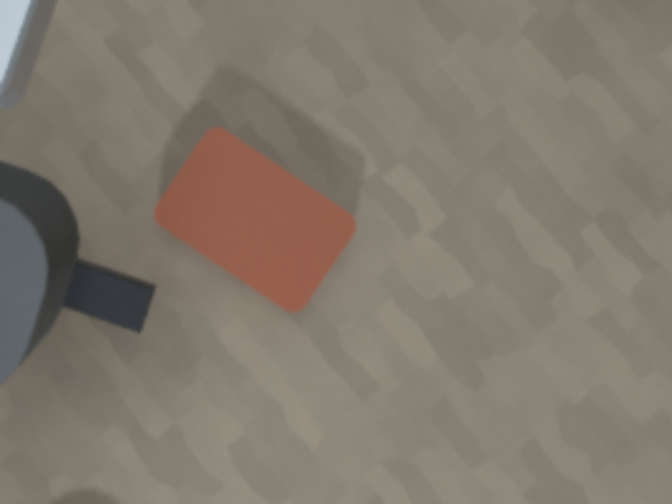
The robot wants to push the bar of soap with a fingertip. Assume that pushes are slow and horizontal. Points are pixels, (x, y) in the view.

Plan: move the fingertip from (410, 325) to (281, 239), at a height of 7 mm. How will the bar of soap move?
It slides along with almost no turn.
